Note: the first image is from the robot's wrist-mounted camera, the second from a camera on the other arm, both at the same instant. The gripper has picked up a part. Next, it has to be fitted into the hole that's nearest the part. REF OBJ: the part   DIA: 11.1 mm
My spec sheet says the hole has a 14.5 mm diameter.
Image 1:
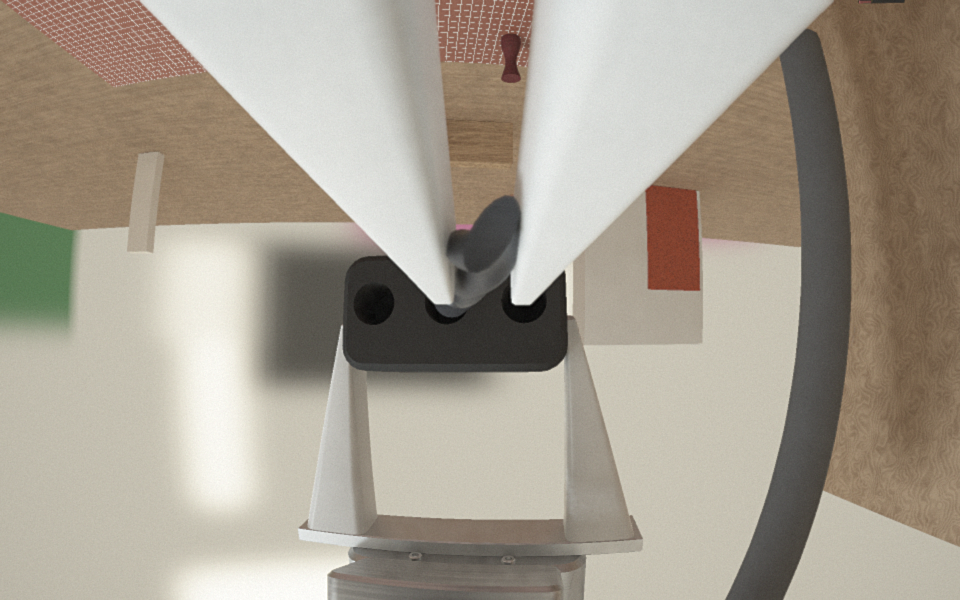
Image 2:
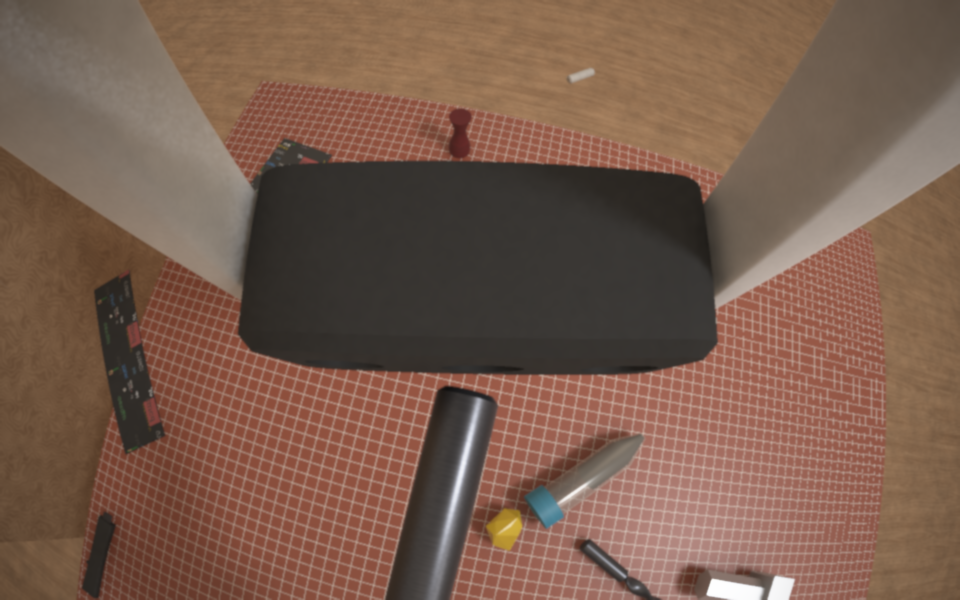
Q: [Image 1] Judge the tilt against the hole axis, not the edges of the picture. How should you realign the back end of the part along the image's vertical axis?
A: Tilt it up

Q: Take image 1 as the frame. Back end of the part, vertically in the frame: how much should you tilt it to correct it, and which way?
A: 4°, up

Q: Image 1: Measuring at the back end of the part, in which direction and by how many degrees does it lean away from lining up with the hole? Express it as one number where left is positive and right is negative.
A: -13°

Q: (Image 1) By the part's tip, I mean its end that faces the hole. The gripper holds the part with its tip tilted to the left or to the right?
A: The tip is tilted to the left.

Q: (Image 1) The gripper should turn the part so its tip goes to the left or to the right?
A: So the tip goes to the right.

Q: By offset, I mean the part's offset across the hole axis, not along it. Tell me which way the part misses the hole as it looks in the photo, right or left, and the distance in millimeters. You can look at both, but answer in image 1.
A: Right, 2.3 millimeters

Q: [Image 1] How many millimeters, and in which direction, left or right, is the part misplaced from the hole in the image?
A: 2.3 mm, right

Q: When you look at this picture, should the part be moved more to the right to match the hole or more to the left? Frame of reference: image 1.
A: left
